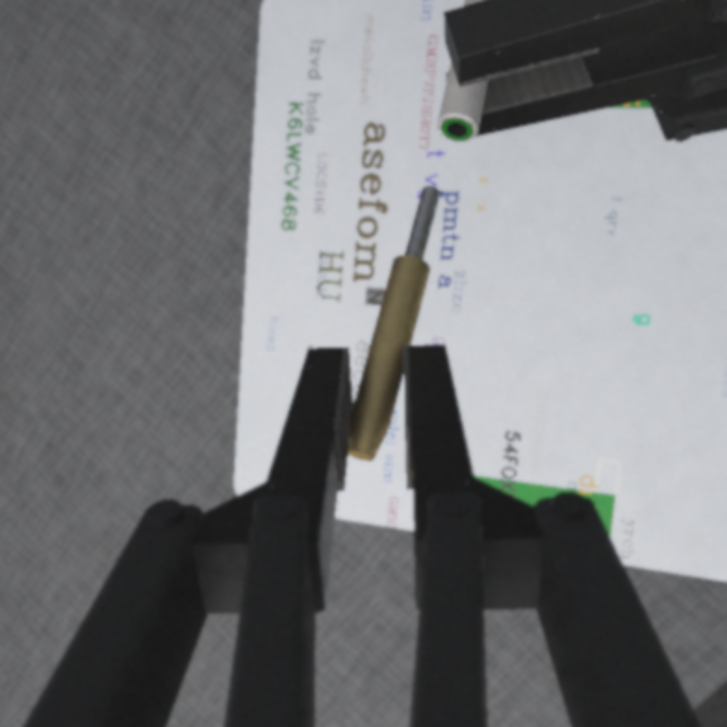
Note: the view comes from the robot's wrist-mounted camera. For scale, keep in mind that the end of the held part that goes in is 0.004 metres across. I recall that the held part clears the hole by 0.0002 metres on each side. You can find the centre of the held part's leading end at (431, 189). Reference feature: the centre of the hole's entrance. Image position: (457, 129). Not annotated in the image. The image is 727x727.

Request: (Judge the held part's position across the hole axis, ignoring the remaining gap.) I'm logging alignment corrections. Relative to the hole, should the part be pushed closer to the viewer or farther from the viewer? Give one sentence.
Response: It should be pushed closer to the viewer.

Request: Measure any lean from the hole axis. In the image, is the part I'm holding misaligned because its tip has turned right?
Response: Yes

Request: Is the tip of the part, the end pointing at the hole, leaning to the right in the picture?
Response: Yes

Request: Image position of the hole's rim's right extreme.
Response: (467, 131)

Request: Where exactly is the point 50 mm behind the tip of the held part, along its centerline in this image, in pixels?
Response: (372, 414)

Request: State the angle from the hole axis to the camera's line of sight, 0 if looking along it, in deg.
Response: 51°

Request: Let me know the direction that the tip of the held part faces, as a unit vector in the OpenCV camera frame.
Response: [0.24, -0.92, 0.30]

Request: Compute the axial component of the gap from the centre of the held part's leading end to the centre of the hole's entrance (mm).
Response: 12.5 mm

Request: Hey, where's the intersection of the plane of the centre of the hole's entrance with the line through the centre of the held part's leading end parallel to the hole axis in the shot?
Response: (442, 139)
